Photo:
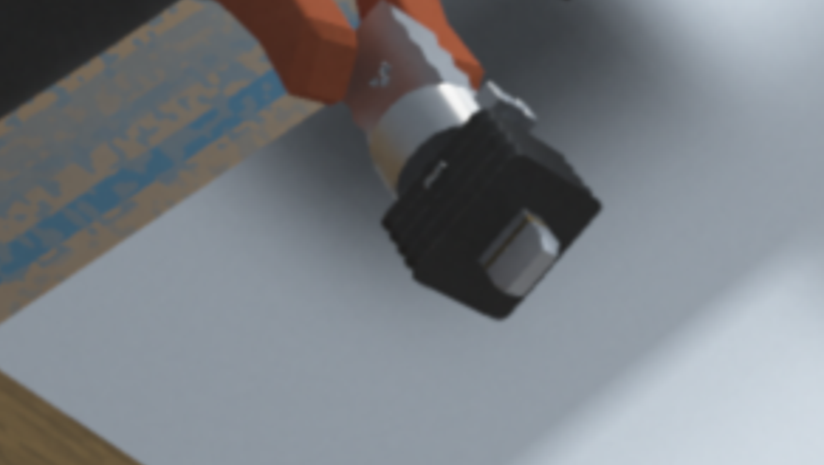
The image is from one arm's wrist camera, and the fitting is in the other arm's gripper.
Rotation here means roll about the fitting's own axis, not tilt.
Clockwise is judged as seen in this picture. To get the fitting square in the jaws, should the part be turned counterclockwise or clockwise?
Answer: counterclockwise
